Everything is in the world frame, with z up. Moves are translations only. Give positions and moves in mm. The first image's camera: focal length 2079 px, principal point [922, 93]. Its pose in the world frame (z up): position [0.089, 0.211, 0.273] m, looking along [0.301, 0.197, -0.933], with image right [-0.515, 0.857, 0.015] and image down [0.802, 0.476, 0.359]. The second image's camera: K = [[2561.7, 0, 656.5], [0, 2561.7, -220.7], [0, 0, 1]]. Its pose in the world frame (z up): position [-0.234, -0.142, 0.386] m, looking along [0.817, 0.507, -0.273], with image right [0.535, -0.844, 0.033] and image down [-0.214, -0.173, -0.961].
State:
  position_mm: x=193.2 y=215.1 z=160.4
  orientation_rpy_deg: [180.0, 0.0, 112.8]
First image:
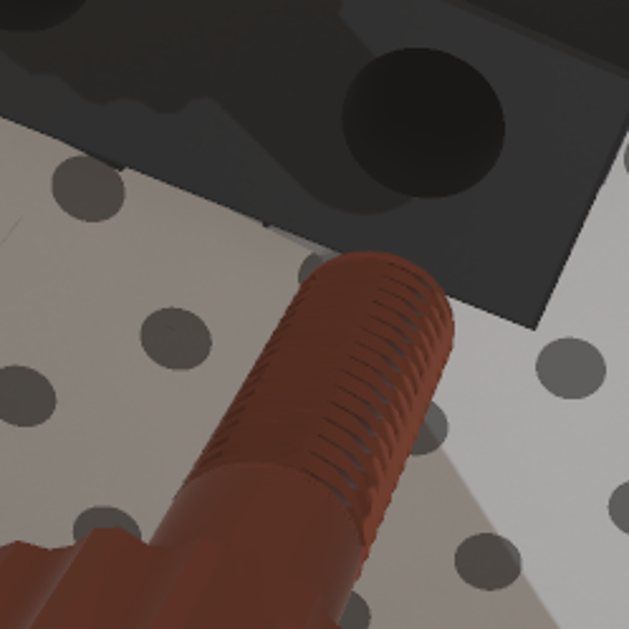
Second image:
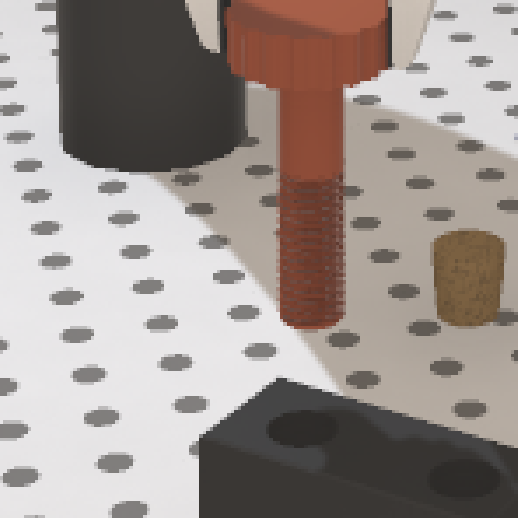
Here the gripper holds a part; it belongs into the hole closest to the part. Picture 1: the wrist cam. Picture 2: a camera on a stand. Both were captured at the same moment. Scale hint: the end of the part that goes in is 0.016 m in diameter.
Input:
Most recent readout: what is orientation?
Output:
[180.0, 0.0, 112.8]
